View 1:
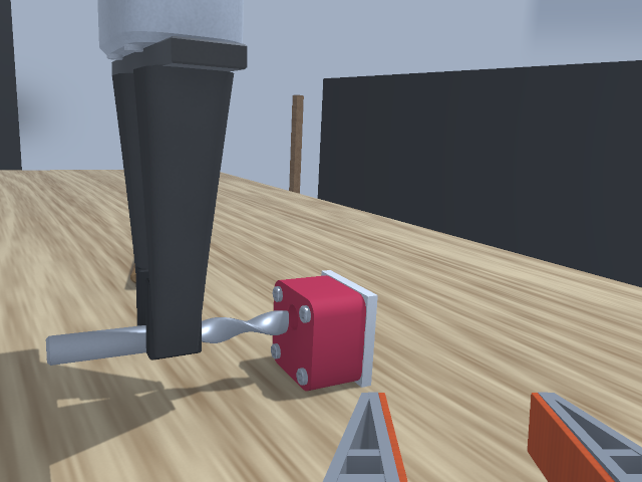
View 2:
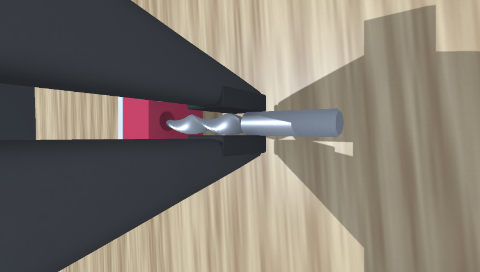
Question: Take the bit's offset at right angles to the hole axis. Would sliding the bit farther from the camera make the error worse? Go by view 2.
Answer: Yes

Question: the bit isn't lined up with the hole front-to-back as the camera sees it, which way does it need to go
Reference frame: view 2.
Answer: forward, toward the camera

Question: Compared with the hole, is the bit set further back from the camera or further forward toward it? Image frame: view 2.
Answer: Further back

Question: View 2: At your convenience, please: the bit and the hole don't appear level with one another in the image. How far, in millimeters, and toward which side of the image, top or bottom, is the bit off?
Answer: Toward the bottom, 2 mm
